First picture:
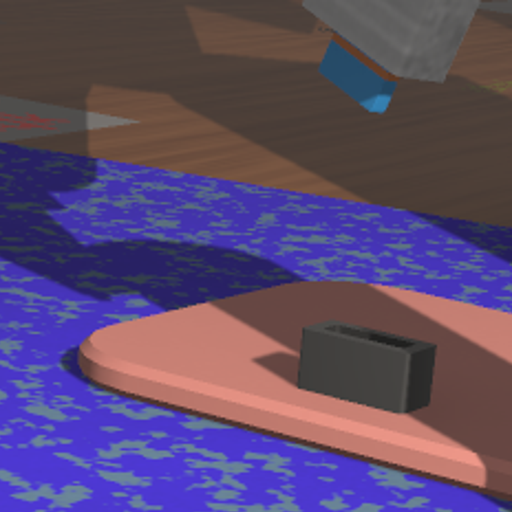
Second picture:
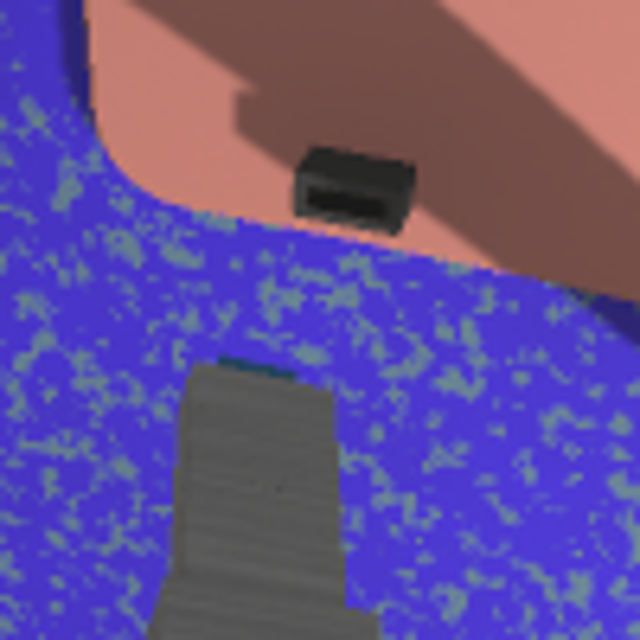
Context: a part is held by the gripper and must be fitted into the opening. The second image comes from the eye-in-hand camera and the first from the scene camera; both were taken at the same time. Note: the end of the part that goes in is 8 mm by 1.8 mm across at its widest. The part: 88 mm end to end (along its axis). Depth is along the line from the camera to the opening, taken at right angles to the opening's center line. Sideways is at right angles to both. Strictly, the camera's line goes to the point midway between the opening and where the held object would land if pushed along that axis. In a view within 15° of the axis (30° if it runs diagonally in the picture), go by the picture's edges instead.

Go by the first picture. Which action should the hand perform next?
Swing the part's rear end 17° left and 9° away from the camera, pivoting on its tip. Turn it 15° counterclockwise, as seen from its rear end. Shift the part 4.3 mm right and 3.7 mm away from the camera. Then guide it straight in.
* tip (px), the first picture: (350, 92)
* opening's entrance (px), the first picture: (369, 336)
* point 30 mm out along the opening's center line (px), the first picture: (404, 23)
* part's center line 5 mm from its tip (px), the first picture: (371, 43)
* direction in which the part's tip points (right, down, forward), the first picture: [-0.40, 0.81, 0.42]
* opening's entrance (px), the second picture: (345, 204)
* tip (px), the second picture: (255, 369)
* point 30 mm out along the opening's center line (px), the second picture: (252, 370)
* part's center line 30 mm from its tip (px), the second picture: (255, 593)
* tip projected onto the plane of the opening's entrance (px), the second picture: (327, 241)
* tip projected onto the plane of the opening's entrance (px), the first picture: (324, 340)
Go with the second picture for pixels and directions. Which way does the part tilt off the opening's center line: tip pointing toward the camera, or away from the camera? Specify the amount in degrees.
away, 8°
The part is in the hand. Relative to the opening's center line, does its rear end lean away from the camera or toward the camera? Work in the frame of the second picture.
toward
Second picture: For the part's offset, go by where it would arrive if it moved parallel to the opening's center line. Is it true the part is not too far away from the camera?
No
